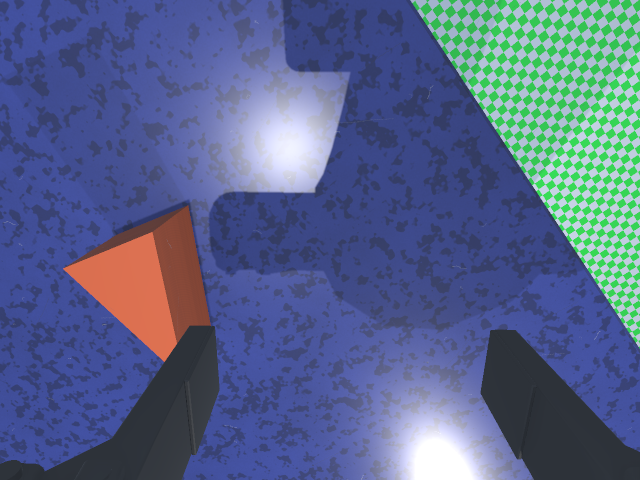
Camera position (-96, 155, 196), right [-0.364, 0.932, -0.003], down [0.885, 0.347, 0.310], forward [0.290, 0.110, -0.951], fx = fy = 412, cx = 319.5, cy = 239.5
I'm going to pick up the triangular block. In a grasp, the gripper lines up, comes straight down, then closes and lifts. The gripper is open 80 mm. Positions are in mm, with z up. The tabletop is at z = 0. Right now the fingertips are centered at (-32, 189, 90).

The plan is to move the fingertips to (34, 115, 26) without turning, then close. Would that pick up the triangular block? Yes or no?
Yes

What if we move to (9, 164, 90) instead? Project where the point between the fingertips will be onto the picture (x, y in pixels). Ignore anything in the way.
(228, 438)

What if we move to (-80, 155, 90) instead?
(297, 168)

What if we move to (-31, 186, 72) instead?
(337, 328)

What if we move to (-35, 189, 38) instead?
(345, 280)
